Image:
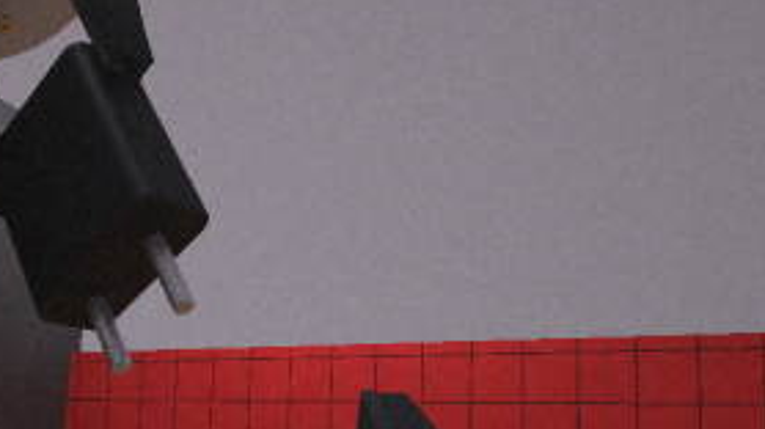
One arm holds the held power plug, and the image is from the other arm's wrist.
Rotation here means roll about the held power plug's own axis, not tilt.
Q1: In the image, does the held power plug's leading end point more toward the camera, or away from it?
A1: toward
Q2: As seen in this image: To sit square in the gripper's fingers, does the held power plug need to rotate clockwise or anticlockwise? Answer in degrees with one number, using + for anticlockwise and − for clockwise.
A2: -1.7
